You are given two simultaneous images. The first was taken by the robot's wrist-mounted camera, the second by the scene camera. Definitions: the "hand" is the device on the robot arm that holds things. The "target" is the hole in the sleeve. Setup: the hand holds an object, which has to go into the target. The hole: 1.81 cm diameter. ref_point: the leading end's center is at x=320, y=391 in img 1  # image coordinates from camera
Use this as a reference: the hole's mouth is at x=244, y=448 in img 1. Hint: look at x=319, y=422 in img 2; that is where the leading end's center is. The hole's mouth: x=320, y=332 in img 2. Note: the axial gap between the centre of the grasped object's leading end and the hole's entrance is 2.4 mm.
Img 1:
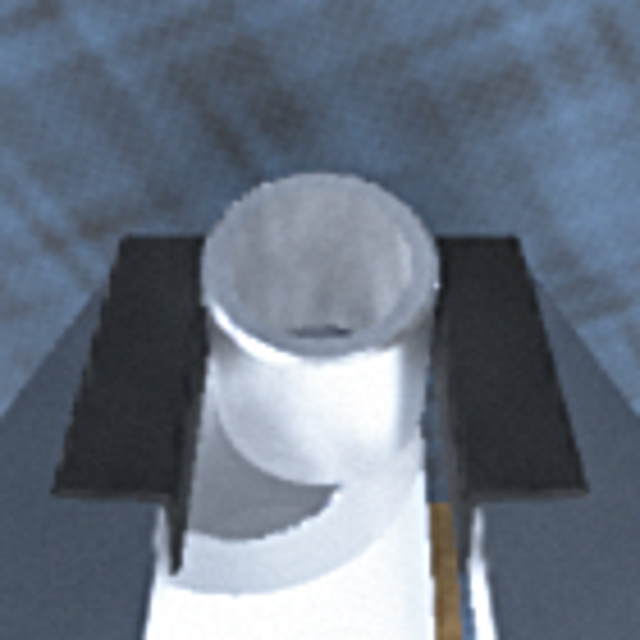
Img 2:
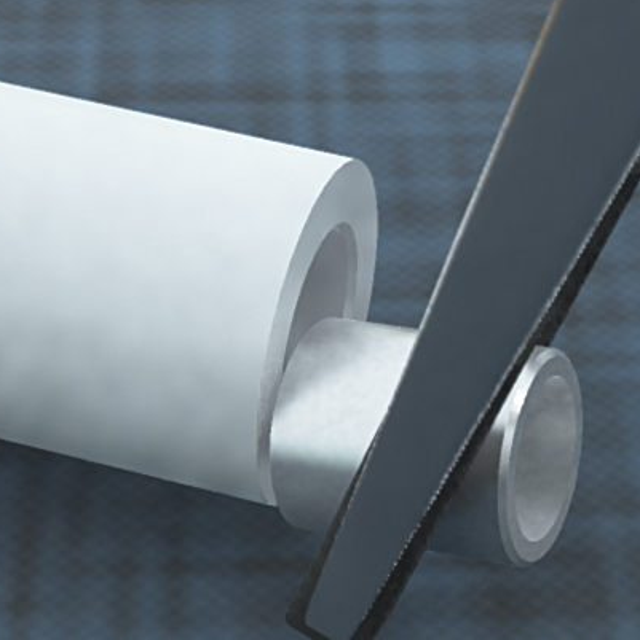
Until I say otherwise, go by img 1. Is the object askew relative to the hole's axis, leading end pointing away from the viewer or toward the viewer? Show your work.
If it were straight, the object would be seen about 39° from end-on
It's seen about 28° from end-on
Its rear end leans 39 - 28 = 11° toward the viewer, so its leading end points away from the viewer
Final answer: Away

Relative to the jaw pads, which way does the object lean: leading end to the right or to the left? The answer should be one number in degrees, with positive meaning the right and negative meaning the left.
0

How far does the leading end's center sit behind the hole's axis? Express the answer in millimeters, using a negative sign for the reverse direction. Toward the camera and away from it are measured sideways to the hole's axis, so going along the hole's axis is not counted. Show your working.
Img 1: leading end at x=320, y=391, hole at x=244, y=448
Img 2: leading end at x=319, y=422, hole at x=320, y=332
Let g be the gap along the axis, d the offset away from img 1's camera, and s the offset to the right in img 1
s ≈ 7.2 mm
In img 1 it looks 3.5 mm out along the axis: 0.6 g + 0.8 d - 0.04 s = 3.5
In img 2 it looks 1.7 mm out along the axis: 0.97 g + 0.19 d - 0.17 s = 1.7
Solving: g = 2.4 mm, d = 2.9 mm
Final answer: +2.9

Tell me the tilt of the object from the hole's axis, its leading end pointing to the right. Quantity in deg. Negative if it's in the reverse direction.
-3
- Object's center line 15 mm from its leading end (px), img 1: x=320, y=300
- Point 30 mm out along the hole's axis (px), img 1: x=192, y=198
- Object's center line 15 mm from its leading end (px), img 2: x=484, y=448
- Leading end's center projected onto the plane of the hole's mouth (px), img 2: x=292, y=416
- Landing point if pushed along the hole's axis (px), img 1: x=322, y=408
